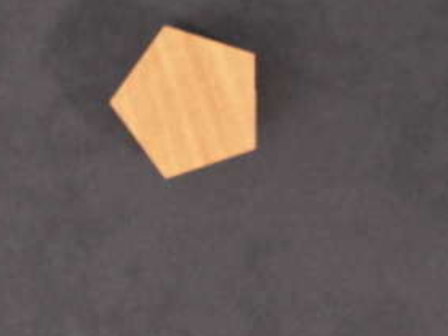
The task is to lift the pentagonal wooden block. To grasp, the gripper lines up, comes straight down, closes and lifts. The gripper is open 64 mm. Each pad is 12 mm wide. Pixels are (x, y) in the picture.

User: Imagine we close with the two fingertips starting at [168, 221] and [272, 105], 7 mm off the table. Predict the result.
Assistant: A finger catches its edge, and pushes it aside.
